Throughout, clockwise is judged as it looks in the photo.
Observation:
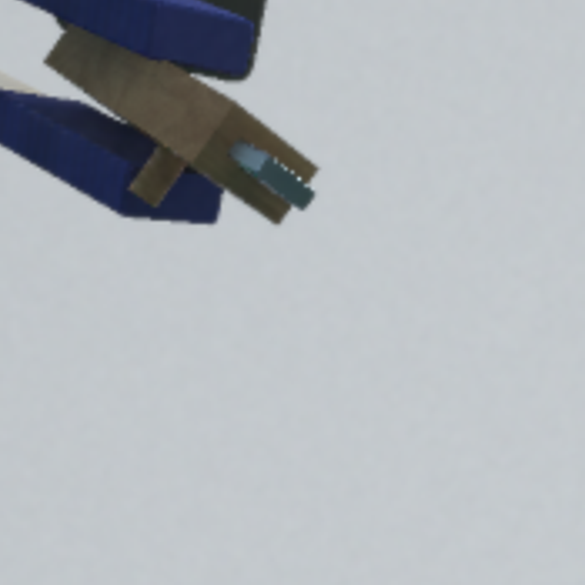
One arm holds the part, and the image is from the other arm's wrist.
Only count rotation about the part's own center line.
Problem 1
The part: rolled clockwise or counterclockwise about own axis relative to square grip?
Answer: Clockwise
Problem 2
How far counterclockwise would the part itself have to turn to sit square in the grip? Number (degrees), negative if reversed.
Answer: +26
